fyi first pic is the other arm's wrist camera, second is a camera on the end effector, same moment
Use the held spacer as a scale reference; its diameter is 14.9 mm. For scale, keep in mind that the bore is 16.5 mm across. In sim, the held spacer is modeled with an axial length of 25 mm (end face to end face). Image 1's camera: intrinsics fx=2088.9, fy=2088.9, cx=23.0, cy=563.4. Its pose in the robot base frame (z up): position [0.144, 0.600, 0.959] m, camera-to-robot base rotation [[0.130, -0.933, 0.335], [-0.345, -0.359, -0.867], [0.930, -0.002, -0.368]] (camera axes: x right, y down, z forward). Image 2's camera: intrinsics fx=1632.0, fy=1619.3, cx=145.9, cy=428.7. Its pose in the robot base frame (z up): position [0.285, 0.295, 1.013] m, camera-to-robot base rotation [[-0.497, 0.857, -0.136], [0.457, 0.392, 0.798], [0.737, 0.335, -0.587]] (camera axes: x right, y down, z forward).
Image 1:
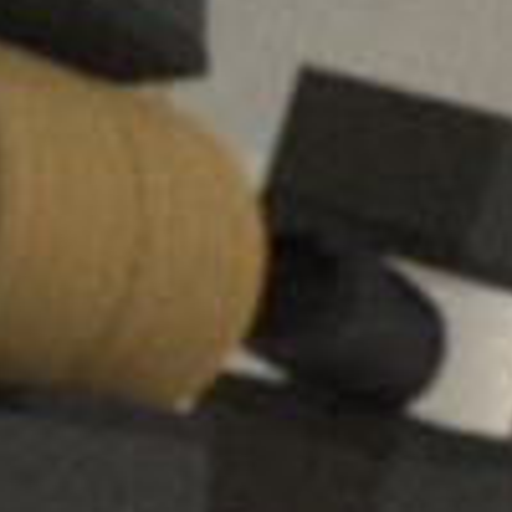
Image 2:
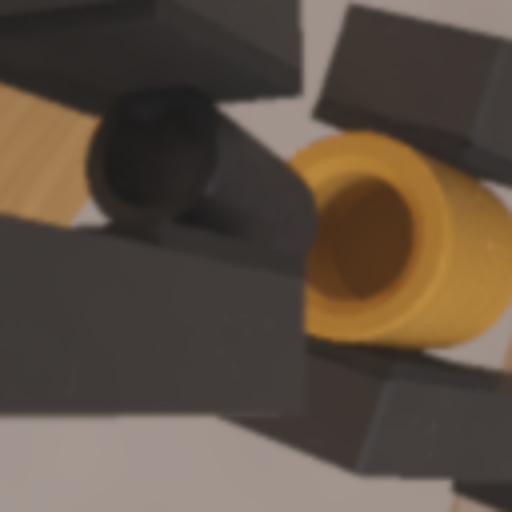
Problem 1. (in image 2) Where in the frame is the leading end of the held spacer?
(253, 224)
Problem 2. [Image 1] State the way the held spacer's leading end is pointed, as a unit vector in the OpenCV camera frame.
[-0.49, -0.15, -0.86]
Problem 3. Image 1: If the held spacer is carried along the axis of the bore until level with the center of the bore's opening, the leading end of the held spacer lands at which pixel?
(129, 243)
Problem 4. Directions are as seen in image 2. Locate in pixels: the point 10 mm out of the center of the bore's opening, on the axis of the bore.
(317, 227)
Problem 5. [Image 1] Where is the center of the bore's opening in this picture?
(122, 264)
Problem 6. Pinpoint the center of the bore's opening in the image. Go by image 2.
(346, 235)
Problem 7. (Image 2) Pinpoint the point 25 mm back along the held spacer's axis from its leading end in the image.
(152, 155)
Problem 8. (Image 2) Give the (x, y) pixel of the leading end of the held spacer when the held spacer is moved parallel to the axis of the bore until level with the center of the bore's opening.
(346, 249)
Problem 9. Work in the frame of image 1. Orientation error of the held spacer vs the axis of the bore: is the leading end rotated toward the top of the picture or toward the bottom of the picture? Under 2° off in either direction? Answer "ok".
Up
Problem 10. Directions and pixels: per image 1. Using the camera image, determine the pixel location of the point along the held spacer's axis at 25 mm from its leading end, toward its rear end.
(379, 348)
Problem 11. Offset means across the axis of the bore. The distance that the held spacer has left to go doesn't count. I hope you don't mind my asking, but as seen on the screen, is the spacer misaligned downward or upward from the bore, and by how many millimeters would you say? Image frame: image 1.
Upward, 1.8 mm
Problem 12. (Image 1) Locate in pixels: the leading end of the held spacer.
(286, 284)
